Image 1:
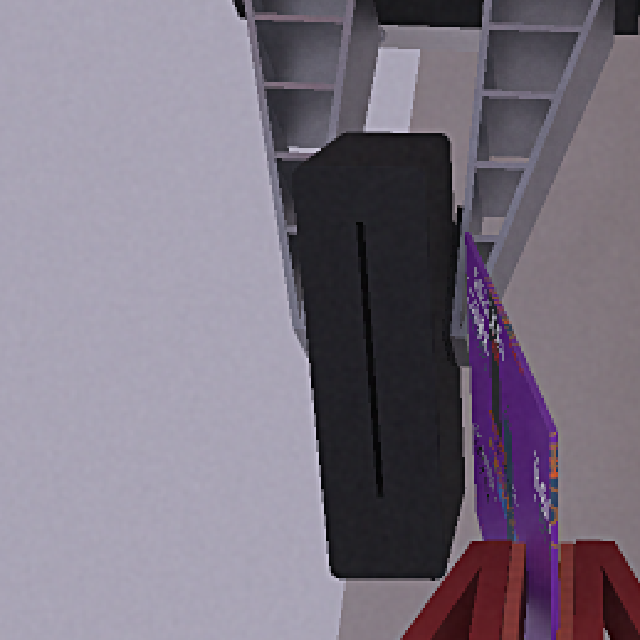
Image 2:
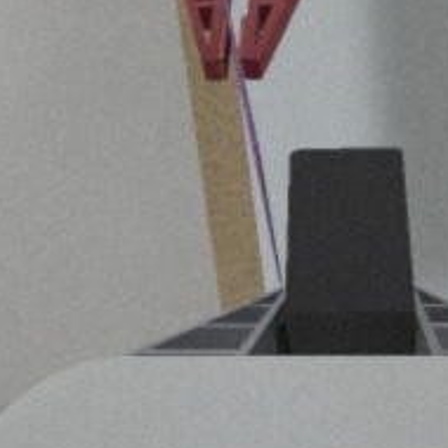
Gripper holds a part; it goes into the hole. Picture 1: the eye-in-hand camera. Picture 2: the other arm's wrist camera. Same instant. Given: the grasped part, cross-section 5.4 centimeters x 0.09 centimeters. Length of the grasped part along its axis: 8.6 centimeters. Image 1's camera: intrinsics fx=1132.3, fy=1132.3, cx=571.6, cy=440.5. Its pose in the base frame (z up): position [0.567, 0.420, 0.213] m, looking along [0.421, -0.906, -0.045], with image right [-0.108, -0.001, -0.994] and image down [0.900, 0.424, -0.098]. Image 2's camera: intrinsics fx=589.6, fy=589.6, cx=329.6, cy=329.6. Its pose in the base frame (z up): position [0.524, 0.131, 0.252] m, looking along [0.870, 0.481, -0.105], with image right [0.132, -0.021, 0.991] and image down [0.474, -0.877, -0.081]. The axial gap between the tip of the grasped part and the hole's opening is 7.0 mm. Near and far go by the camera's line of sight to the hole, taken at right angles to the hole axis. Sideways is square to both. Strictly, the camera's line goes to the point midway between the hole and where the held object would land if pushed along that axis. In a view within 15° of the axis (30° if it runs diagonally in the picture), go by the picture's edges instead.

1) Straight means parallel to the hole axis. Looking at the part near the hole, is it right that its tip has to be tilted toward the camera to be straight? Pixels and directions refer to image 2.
No
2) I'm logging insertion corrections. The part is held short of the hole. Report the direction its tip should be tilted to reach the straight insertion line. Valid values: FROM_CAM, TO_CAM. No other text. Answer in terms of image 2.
FROM_CAM
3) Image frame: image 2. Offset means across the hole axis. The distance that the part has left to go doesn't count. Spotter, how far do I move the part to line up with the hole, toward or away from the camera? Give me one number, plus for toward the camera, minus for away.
+0.8 mm
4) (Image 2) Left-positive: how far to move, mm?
-19.8 mm
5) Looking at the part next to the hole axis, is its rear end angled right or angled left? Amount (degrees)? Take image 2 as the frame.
left, 12 degrees
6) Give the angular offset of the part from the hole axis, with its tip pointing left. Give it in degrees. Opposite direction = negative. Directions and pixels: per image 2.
-12
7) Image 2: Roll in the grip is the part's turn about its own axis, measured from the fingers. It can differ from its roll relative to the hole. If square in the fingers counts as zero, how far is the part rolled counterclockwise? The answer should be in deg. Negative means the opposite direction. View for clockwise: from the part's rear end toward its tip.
0
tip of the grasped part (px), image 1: (473, 378)
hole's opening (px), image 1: (370, 367)
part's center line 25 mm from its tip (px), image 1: (489, 434)
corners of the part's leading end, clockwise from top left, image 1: (464, 239), (470, 239), (480, 504), (475, 504)
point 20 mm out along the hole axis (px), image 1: (349, 407)
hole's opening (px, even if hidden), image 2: (347, 251)
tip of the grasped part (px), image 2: (271, 230)
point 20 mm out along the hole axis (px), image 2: (345, 191)
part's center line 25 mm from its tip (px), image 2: (257, 161)
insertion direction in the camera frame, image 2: [0.01, 0.89, -0.46]
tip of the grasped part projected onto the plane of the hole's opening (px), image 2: (270, 251)
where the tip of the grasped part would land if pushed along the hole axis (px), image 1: (476, 365)
